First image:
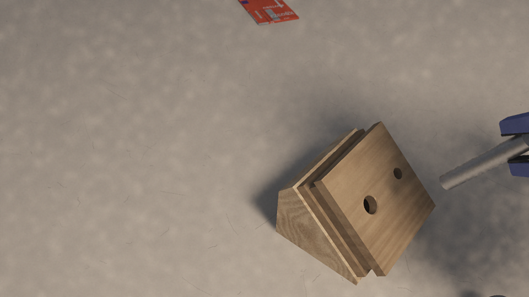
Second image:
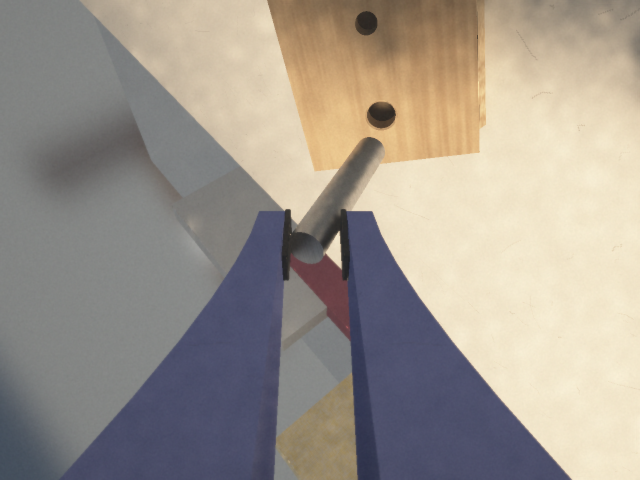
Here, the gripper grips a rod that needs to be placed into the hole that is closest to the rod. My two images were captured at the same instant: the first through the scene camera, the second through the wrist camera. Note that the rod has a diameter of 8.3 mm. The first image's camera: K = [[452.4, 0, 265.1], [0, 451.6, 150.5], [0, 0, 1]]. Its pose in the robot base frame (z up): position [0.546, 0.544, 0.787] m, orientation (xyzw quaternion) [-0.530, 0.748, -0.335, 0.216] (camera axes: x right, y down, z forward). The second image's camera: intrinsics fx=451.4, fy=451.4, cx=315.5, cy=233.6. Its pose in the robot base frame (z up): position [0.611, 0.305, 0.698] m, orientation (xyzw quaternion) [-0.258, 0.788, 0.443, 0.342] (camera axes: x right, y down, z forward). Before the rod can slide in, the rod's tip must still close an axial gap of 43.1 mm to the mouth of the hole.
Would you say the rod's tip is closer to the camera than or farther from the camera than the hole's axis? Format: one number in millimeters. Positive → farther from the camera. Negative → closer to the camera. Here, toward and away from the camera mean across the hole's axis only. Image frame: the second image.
-9.6

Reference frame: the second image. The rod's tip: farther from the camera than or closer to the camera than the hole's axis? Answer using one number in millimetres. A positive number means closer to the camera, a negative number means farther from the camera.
9.6

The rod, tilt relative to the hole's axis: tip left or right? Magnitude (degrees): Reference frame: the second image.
right, 12 degrees

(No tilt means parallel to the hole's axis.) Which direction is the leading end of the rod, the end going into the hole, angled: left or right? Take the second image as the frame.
right

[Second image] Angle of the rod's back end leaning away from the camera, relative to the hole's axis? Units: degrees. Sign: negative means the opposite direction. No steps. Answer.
0
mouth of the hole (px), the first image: (371, 204)
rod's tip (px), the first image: (445, 182)
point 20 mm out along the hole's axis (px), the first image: (398, 198)
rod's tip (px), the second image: (370, 150)
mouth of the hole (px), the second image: (381, 115)
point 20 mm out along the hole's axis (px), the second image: (376, 142)
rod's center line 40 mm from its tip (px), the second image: (315, 233)
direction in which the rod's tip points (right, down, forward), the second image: [0.39, -0.58, 0.72]
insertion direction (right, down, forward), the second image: [0.18, -0.63, 0.75]
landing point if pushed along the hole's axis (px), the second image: (381, 90)
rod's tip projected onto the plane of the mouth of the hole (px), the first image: (381, 197)
